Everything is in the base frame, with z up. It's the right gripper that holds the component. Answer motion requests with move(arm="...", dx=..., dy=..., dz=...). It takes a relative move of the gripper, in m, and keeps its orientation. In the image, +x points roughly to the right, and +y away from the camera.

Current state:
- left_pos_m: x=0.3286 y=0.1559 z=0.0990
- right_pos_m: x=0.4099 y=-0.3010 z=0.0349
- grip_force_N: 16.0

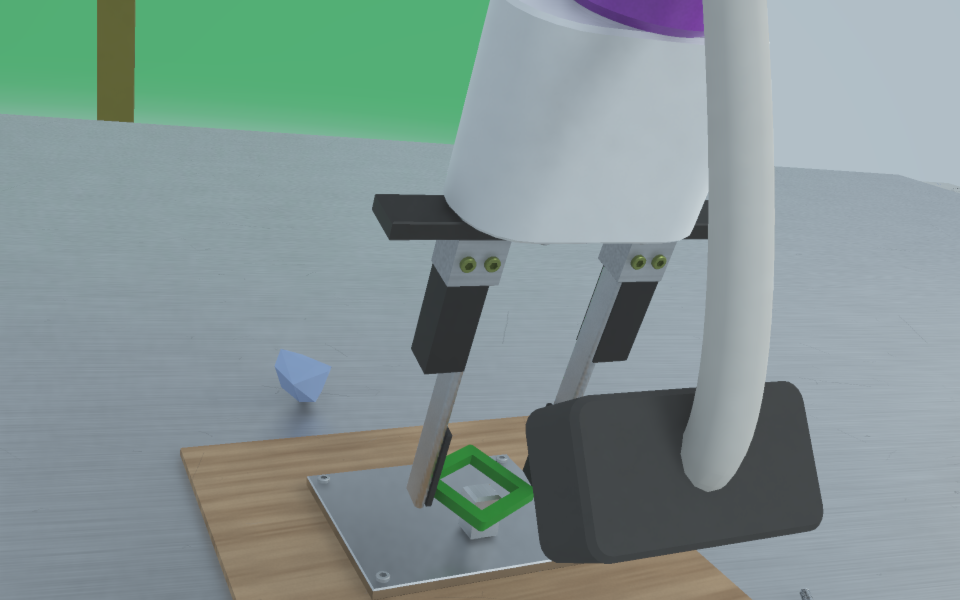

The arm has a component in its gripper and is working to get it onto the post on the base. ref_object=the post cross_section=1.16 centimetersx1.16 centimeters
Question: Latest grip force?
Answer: 16.0 N

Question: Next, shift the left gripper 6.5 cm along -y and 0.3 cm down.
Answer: move(arm="left", dx=0.0000, dy=-0.0650, dz=-0.0030)

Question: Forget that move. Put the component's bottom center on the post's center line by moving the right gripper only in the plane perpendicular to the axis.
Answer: move(arm="right", dx=0.0039, dy=0.0128, dz=0.0000)
